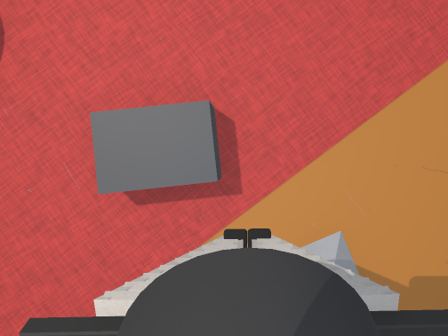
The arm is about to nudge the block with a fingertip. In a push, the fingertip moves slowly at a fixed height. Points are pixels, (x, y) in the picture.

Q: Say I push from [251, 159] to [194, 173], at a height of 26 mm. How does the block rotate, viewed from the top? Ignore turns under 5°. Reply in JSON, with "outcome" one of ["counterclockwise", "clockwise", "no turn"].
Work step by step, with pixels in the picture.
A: In the picture, it goes mostly left.
The center of mass is at [161, 147].
The push's line passes below the center of mass.
Pushing left, below the center of mass, turns it clockwise.
Answer: {"outcome": "clockwise"}
